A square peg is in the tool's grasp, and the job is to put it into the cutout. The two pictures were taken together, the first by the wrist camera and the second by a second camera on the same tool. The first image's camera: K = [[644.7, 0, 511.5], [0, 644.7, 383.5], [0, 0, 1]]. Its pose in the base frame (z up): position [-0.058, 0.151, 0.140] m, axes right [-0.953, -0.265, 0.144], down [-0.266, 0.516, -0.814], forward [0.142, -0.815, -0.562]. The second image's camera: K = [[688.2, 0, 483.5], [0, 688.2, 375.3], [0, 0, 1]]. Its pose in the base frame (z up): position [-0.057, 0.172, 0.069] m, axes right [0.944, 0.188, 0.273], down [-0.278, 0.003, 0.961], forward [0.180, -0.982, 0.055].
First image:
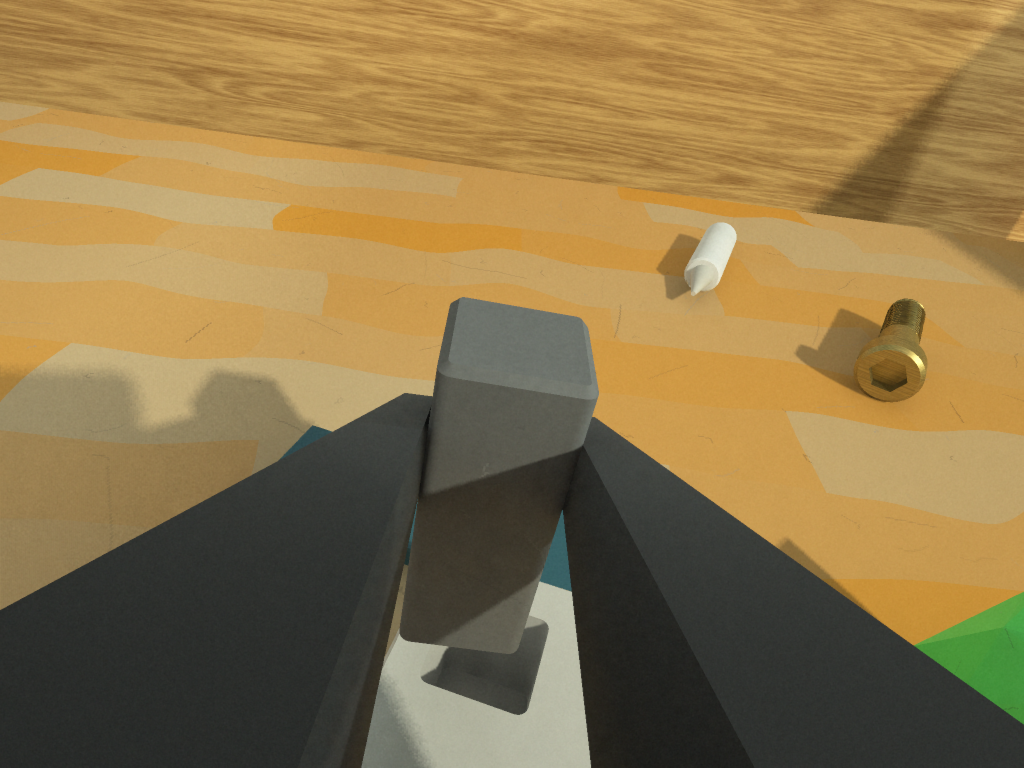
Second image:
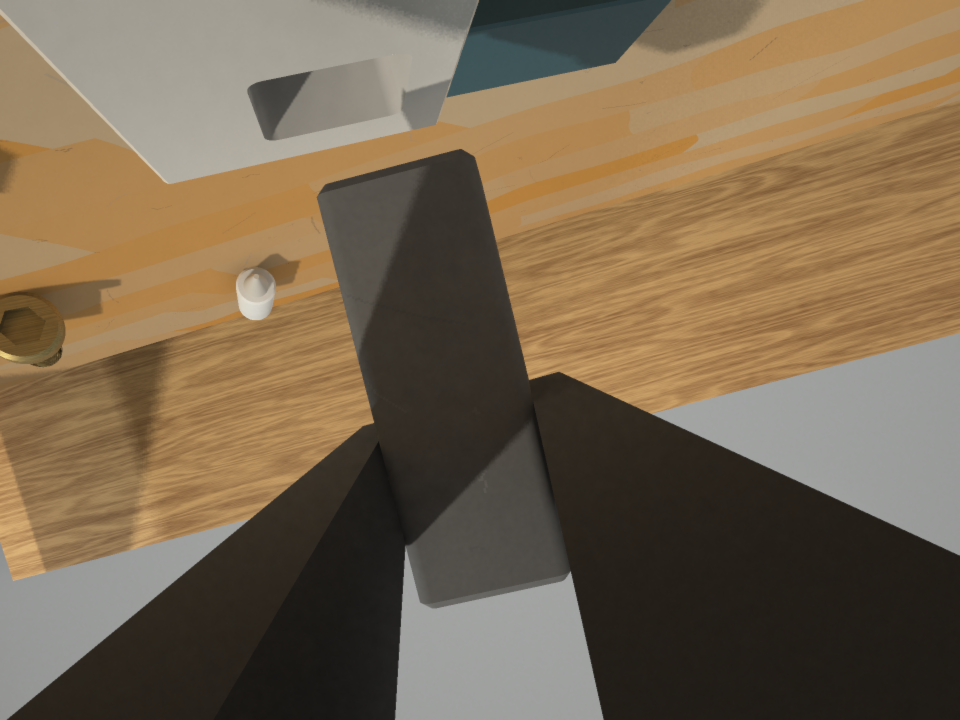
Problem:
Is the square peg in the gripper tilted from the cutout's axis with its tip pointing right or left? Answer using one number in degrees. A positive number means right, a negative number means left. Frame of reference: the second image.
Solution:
2
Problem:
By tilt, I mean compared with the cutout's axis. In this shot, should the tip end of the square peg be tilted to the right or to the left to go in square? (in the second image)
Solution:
It should be tilted to the left.
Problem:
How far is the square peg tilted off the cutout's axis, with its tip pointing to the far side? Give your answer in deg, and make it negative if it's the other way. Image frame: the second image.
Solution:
-1
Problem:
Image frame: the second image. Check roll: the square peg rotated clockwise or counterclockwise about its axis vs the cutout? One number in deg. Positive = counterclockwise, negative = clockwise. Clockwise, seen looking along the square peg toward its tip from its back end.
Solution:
14
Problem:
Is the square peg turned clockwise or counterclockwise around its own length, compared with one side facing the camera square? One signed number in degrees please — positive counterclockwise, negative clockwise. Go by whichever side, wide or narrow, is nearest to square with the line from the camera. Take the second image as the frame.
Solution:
7
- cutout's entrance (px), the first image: (487,649)
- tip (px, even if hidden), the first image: (462,601)
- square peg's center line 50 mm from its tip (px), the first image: (518,351)
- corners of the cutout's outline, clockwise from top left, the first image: (454,590), (550,622), (525,718), (416,679)
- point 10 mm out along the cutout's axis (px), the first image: (494,615)
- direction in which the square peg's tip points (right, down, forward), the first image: [-0.18, 0.81, 0.55]
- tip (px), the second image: (404,181)
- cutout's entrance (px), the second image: (333,100)
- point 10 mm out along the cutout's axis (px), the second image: (355,178)
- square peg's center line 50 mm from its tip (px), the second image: (496,555)
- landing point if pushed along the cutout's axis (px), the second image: (377,88)
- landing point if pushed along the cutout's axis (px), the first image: (455,642)
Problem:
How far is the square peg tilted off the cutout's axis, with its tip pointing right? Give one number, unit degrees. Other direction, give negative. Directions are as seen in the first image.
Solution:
-2
